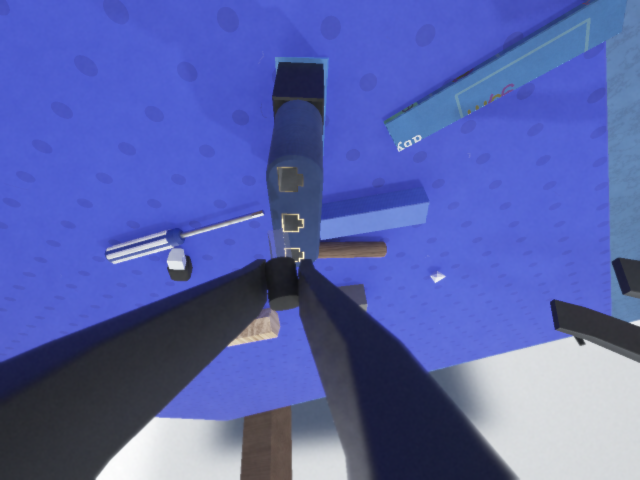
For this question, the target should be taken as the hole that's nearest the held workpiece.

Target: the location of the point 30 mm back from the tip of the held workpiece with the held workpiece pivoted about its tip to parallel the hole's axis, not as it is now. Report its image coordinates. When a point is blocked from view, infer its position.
(269,295)
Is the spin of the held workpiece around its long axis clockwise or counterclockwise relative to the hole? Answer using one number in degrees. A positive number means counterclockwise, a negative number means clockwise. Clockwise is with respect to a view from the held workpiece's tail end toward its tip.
+3
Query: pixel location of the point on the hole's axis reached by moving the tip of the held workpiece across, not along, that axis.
(289,236)
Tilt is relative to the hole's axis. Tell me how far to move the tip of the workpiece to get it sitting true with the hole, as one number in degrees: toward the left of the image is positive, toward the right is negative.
-12°
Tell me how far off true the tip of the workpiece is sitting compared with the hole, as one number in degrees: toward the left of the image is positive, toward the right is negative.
12°
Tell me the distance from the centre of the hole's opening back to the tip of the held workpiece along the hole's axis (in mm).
8 mm
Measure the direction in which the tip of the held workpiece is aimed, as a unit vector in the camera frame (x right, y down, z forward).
[-0.19, -0.85, 0.49]
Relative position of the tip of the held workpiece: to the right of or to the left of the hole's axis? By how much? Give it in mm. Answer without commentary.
Left, 6 mm
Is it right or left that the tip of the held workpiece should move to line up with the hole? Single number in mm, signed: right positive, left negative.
+6
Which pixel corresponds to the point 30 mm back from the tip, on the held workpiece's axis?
(285,298)
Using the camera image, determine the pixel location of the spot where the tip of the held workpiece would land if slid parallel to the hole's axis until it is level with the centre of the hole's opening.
(277,222)
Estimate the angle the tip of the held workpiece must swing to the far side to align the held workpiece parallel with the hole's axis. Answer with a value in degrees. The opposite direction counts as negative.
+6
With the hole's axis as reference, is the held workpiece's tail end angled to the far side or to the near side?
Far side
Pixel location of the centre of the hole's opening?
(290,223)
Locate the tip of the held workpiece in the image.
(276,236)
